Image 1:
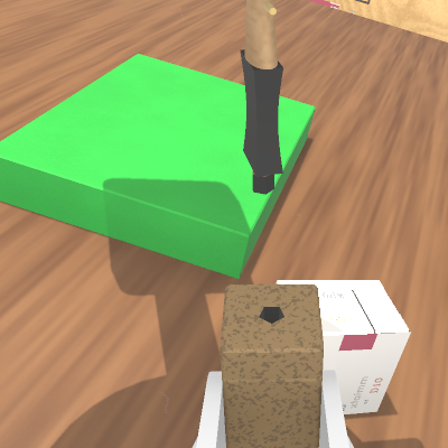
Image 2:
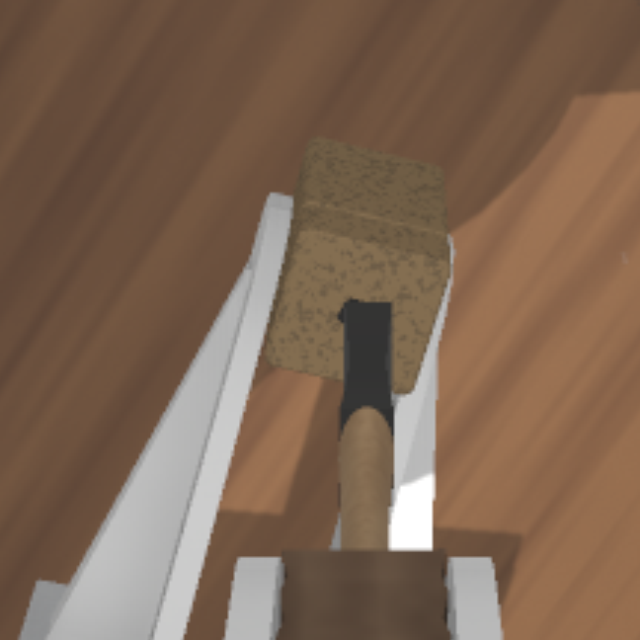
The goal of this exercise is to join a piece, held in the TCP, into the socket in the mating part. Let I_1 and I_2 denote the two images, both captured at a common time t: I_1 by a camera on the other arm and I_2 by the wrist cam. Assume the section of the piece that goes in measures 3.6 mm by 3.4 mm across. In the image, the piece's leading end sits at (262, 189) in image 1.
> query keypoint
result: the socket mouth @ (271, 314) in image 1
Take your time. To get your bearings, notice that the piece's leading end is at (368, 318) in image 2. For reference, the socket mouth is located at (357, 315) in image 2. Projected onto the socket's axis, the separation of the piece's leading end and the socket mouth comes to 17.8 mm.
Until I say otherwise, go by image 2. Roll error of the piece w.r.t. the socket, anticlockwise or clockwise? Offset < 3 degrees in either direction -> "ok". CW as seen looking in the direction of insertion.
Anticlockwise
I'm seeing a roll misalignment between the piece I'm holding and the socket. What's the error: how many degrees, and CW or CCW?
15° CCW
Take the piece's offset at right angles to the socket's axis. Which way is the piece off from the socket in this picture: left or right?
right
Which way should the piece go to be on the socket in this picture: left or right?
left
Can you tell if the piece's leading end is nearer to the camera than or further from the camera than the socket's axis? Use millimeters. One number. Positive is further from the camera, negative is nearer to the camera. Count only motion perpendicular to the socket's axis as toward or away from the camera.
-10
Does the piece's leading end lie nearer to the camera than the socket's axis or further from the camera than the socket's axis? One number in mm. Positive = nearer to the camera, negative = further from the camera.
10
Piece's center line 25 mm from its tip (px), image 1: (260, 37)
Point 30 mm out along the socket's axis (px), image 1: (270, 149)
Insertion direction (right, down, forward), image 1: [0.00, 0.86, 0.51]
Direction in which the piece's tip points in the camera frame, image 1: [0.00, 0.86, 0.51]
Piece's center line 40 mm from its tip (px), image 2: (364, 612)
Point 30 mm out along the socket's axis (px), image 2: (352, 491)
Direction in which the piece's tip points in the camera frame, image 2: [-0.04, -0.34, 0.94]
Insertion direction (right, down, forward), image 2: [-0.04, -0.34, 0.94]
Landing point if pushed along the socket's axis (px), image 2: (369, 228)
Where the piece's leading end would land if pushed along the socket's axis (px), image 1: (264, 276)
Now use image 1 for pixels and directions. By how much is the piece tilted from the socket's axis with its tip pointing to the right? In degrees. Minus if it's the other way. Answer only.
0
